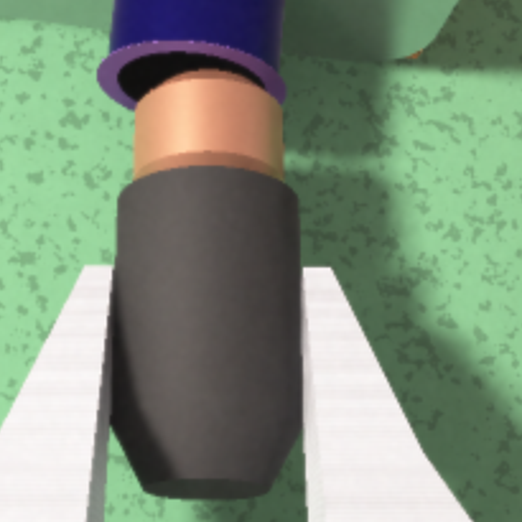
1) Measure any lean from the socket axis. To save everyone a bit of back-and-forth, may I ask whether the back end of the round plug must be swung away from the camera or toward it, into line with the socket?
Away
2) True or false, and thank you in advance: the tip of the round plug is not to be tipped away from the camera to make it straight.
True
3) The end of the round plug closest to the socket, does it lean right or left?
It leans left.
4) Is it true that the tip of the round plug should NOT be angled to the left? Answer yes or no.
yes
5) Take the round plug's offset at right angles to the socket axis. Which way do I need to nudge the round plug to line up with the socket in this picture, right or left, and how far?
Left, 2 mm
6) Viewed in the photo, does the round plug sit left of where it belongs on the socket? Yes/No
No
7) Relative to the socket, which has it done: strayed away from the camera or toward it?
toward
